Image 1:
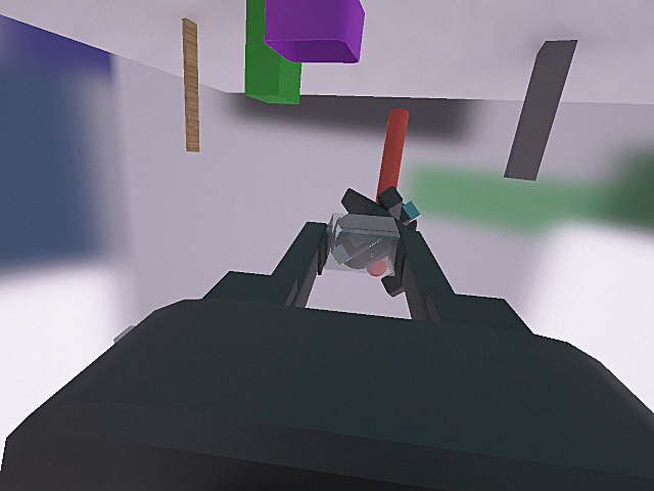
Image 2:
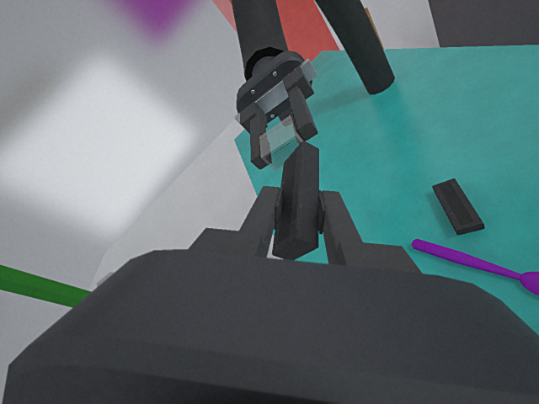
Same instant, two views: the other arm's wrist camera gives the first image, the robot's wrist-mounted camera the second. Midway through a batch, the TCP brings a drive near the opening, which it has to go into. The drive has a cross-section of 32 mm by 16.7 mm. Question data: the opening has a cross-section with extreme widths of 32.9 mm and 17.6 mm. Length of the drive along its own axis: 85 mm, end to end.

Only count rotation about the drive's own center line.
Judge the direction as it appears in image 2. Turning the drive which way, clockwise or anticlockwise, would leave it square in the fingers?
anticlockwise
